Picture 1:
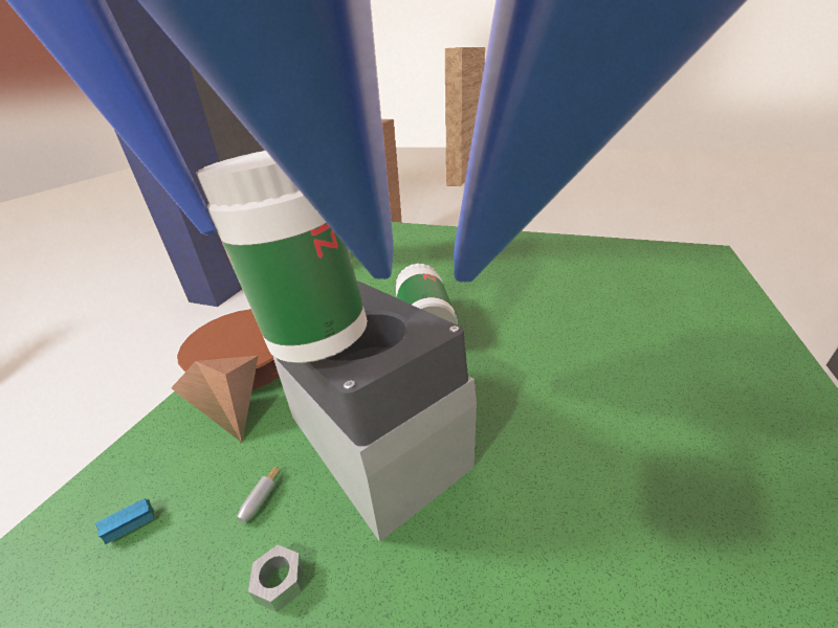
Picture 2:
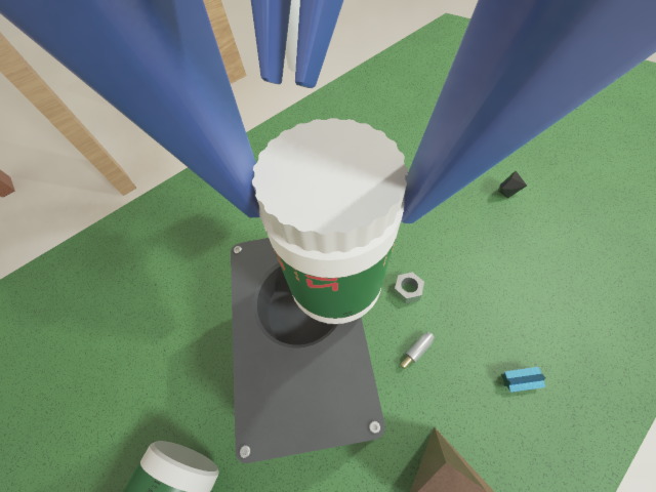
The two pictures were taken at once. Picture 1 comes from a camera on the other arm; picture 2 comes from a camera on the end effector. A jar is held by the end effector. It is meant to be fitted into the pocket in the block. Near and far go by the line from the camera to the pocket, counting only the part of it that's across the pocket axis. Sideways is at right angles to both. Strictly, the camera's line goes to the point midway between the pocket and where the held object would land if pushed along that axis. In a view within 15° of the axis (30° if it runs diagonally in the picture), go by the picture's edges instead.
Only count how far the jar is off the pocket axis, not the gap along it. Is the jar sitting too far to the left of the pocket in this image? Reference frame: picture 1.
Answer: Yes
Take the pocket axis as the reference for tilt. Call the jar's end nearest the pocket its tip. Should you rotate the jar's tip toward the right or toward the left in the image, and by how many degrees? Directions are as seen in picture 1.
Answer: Toward the left, 2°
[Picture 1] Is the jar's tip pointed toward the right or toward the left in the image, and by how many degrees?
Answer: Toward the right, 2°
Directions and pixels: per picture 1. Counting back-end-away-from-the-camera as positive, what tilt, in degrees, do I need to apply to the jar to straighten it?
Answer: 4 degrees
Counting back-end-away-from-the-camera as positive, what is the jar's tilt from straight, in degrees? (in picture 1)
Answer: -4 degrees
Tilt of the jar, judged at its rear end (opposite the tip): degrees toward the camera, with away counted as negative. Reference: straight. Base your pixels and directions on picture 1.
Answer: 4°
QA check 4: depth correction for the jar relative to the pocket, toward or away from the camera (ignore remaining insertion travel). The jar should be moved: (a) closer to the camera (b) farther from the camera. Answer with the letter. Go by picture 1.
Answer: b
